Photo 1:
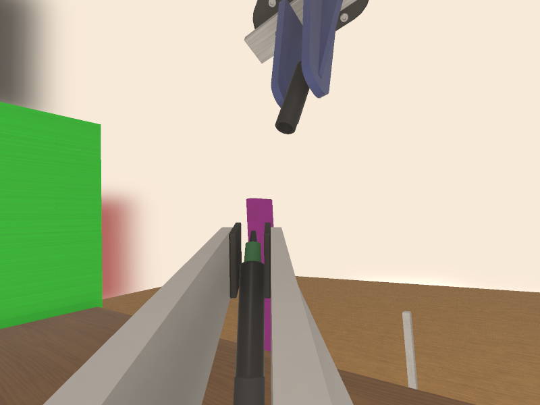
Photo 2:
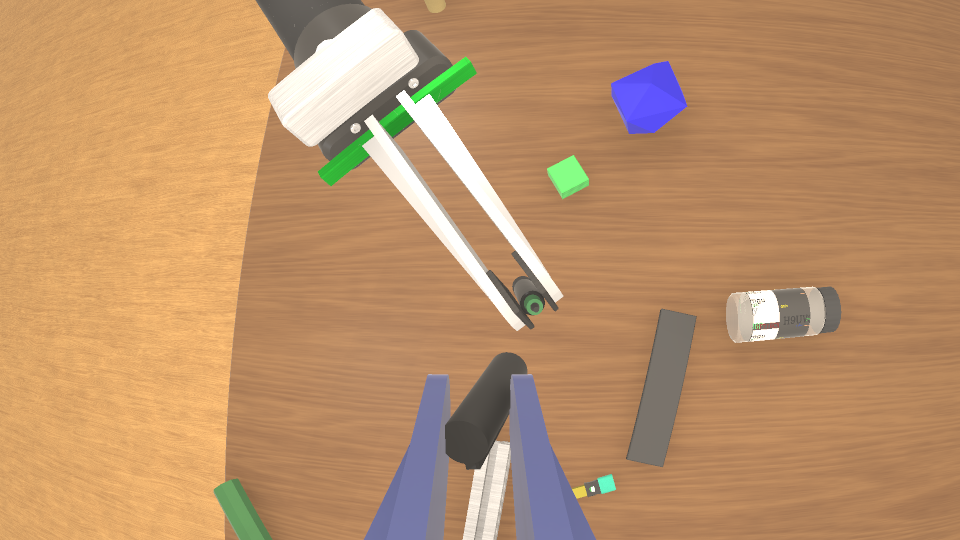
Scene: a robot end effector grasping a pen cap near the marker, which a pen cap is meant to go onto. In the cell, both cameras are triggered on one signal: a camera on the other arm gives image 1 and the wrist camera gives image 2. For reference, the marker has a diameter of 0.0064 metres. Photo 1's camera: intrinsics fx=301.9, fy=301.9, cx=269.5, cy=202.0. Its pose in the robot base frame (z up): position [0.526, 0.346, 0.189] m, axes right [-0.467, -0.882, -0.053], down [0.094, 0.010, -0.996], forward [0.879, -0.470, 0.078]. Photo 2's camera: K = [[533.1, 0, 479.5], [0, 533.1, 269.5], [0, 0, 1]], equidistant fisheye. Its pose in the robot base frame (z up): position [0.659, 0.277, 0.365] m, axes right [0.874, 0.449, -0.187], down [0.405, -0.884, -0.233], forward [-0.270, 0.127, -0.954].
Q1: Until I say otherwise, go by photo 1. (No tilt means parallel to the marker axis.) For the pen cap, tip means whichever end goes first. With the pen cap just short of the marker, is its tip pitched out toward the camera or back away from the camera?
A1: Back away from the camera
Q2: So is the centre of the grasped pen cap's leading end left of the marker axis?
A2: No
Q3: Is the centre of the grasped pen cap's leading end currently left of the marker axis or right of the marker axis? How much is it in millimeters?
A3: Right, 13.2 mm
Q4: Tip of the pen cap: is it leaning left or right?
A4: Left.
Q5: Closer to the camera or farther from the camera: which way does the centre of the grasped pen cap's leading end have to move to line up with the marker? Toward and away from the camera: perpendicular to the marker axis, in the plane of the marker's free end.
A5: Farther
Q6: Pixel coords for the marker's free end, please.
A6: [253, 231]
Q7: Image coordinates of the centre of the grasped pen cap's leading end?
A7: [285, 128]
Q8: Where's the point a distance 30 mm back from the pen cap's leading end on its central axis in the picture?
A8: [301, 78]
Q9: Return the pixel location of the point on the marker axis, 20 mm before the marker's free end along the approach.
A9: [254, 186]
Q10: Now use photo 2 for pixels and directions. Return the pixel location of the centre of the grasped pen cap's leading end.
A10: [508, 369]
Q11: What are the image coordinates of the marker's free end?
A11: [536, 309]
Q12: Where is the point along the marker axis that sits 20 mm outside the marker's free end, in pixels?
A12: [543, 321]
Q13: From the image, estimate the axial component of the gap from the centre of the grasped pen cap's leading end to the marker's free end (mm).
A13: 49.2 mm
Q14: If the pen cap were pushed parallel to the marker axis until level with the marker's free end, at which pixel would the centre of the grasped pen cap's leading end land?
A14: [501, 327]
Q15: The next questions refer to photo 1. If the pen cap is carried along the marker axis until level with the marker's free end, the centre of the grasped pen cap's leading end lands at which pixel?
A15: [287, 229]
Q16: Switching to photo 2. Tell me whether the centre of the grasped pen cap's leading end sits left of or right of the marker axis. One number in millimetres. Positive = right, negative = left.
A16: -11.9
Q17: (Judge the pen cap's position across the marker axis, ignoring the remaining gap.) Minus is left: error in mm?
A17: -11.9 mm
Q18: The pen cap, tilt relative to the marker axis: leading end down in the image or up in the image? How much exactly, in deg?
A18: Up, 6°
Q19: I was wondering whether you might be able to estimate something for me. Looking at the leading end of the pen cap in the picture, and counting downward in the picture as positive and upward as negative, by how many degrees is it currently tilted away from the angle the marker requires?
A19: -6°
